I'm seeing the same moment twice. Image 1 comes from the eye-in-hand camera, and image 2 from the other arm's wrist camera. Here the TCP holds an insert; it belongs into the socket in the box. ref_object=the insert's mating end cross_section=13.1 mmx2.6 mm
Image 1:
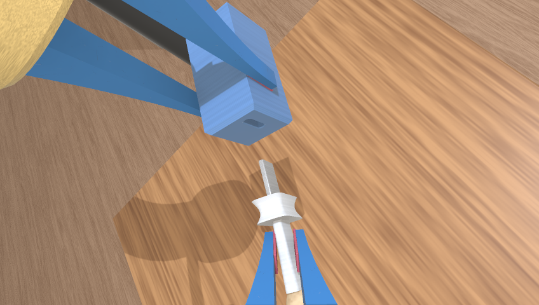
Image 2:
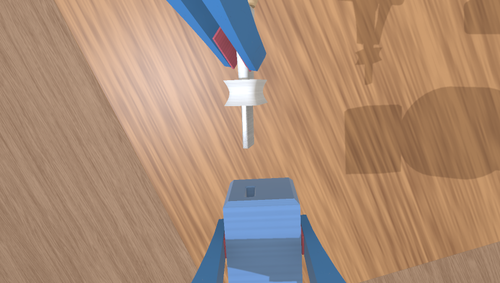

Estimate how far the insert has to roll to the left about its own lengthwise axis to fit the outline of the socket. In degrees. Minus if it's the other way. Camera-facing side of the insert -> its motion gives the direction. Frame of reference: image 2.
-12
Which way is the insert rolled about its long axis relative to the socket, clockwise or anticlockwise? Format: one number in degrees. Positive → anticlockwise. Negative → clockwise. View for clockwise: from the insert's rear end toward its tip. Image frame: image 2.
-12
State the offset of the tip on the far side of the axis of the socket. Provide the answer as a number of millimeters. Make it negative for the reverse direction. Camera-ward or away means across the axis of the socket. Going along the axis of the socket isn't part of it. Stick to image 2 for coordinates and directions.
2
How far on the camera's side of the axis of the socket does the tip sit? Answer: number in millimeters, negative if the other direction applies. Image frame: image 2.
-2
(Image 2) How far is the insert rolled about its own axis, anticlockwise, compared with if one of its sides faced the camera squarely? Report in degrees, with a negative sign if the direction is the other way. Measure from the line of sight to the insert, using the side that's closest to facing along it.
-14
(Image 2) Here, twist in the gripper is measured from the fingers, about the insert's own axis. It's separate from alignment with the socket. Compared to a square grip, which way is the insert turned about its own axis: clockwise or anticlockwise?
Anticlockwise
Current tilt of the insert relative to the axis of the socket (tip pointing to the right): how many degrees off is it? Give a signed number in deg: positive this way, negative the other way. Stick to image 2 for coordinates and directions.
-1
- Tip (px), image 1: (265, 162)
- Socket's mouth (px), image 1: (254, 123)
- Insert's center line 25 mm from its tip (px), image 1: (277, 209)
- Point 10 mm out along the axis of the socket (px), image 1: (258, 140)
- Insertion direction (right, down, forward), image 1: [-0.24, -0.90, 0.36]
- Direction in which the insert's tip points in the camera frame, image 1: [-0.24, -0.92, 0.32]
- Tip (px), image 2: (248, 146)
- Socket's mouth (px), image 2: (250, 191)
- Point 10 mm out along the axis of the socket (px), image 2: (248, 171)
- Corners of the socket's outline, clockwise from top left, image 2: (246, 186), (254, 186), (254, 196), (244, 196)
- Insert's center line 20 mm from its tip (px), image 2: (247, 104)
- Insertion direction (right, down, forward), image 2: [0.06, 0.98, 0.19]
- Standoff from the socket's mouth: 22 mm
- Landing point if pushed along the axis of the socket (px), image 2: (251, 189)
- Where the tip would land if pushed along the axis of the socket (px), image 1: (255, 125)
